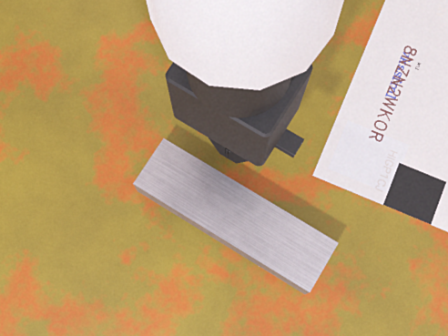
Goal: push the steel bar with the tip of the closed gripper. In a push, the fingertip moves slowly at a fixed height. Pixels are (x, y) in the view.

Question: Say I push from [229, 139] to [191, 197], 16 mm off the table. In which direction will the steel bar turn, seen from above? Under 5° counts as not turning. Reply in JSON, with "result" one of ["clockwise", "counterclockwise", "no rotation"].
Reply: {"result": "counterclockwise"}
